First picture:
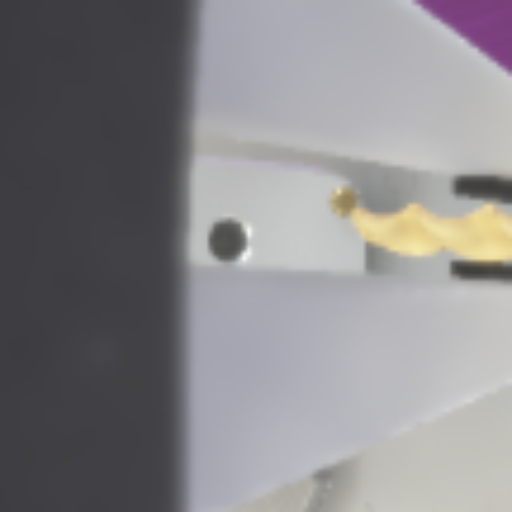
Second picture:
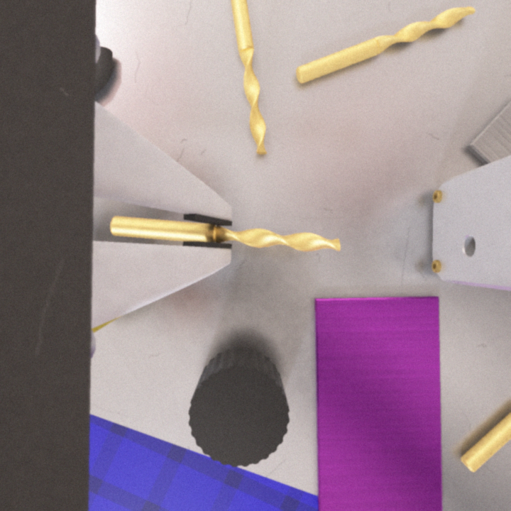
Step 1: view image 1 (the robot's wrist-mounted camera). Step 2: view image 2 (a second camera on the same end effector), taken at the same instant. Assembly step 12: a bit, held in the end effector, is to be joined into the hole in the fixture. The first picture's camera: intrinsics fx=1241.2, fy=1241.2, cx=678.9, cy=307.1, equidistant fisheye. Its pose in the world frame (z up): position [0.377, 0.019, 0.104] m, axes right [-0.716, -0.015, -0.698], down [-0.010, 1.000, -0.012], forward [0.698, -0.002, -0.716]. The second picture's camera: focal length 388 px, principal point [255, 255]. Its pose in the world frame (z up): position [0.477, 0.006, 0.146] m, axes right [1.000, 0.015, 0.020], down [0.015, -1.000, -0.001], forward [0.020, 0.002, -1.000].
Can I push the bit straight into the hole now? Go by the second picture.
No. Swing the bit's tail end 4.0° toward the bottom of the picture, pivoting on its leading end. Move the bit 1 mm further from the camera. Then guide it straight in.
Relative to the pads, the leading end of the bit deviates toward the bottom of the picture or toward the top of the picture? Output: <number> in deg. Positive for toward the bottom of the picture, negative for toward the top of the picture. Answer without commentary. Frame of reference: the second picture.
+3.9
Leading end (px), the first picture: [368, 226]
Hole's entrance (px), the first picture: [230, 240]
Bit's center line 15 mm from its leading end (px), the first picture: [436, 230]
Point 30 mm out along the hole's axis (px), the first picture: [329, 232]
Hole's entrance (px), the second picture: [468, 246]
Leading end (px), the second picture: [338, 244]
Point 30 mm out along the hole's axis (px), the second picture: [373, 244]
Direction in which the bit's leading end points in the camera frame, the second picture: [1.00, 0.08, 0.04]
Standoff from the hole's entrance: 41 mm
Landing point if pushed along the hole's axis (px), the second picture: [470, 246]
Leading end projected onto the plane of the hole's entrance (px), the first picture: [225, 239]
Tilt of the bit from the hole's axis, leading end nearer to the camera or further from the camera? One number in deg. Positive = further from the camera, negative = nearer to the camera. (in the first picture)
+1.9
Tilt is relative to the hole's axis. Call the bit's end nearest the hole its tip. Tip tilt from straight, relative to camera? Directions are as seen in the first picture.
1.9° away from the camera.
